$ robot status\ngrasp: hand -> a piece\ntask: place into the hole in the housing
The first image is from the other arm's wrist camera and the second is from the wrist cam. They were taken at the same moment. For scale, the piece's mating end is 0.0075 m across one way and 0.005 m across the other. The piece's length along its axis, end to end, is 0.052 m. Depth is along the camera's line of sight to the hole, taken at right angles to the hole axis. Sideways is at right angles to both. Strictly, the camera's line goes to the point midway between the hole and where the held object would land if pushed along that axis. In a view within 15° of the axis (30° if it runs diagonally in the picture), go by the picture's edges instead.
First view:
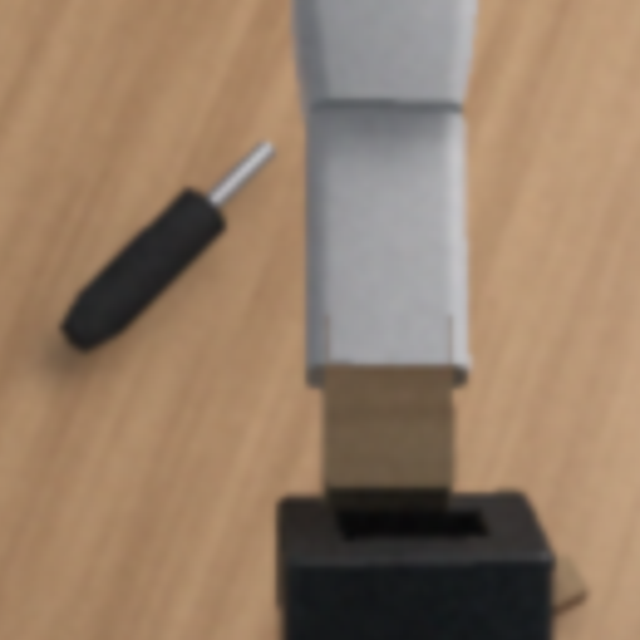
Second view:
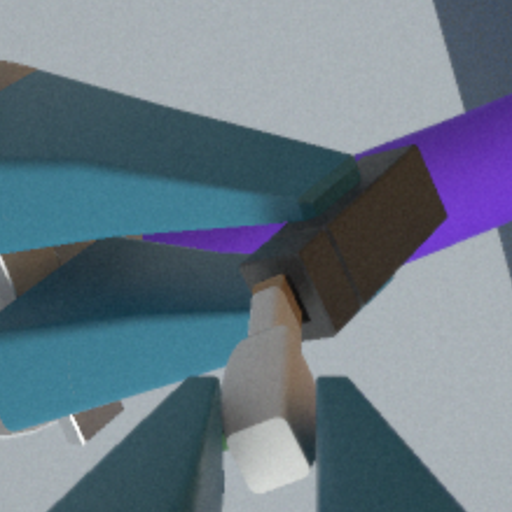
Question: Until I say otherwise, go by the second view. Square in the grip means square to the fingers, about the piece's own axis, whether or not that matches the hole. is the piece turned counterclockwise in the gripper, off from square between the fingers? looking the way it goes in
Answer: yes

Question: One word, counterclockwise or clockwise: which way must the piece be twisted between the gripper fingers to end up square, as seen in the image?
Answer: clockwise

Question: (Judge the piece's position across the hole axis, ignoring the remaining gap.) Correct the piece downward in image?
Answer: Yes

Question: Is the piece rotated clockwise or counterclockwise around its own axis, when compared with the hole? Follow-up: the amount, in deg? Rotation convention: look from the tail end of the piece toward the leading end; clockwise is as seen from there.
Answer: Clockwise, 1 deg

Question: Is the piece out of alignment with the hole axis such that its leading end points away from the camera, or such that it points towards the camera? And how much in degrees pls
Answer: Away, 30 deg
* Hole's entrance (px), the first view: (411, 522)
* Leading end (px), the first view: (388, 498)
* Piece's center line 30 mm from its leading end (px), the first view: (383, 29)
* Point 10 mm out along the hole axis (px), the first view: (412, 355)
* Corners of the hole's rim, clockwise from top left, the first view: (336, 509), (477, 506), (488, 536), (342, 539)
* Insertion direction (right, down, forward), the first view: [-0.02, 0.96, 0.29]
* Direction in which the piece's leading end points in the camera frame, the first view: [0.03, 0.96, -0.27]
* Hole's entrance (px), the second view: (286, 301)
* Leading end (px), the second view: (277, 298)
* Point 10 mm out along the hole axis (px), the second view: (252, 333)
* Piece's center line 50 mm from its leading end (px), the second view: (268, 447)
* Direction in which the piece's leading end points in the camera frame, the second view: [-0.01, -0.35, 0.94]
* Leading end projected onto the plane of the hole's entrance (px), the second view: (282, 294)
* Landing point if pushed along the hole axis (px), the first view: (388, 523)
